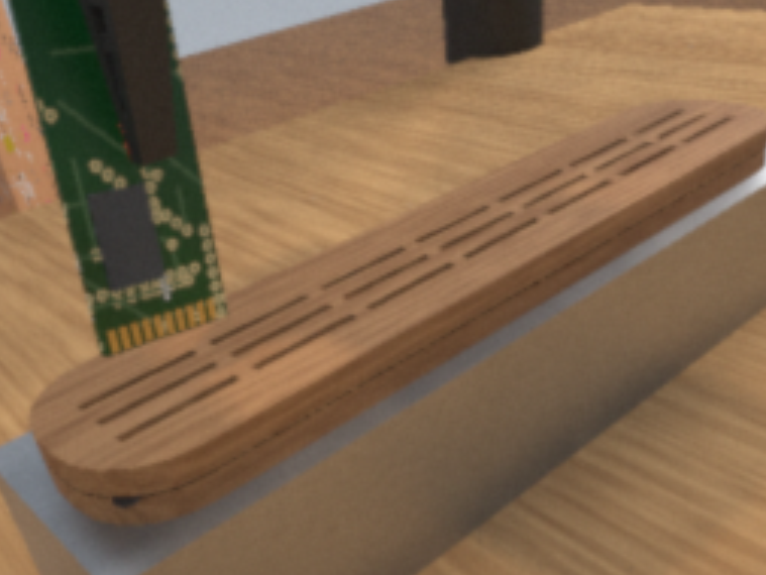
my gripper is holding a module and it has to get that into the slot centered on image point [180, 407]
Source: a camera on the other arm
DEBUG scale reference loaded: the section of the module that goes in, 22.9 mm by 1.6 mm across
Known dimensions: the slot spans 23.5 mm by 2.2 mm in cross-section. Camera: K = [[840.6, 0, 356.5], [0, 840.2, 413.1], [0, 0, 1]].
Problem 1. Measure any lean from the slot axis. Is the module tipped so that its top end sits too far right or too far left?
right
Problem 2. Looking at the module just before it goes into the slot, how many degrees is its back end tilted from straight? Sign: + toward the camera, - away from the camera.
-9°
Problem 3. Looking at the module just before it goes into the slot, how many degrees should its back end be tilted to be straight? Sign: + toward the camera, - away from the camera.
+9°
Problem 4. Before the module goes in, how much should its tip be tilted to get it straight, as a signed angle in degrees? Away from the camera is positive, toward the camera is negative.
+9°
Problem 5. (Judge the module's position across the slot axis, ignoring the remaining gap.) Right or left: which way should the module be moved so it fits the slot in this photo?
left
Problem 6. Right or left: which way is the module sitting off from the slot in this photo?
right
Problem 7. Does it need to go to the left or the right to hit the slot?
left
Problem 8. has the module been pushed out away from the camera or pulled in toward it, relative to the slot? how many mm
pushed out away from the camera, 5.0 mm
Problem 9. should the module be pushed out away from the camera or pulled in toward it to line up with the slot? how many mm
pulled in toward the camera, 5.0 mm
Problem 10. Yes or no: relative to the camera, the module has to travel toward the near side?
Yes
